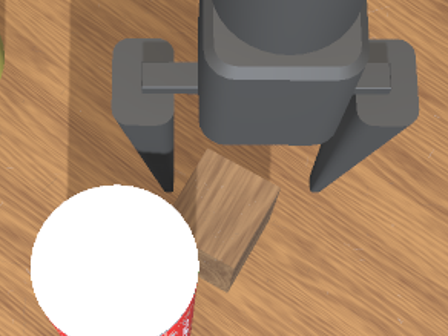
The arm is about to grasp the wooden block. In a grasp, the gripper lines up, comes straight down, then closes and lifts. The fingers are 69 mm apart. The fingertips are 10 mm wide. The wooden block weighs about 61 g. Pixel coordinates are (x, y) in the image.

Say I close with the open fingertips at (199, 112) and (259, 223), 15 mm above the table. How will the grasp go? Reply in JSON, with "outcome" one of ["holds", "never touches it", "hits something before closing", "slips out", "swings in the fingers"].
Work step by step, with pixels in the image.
Way in: a finger hits the wooden block at (275, 198).
Answer: {"outcome": "hits something before closing"}
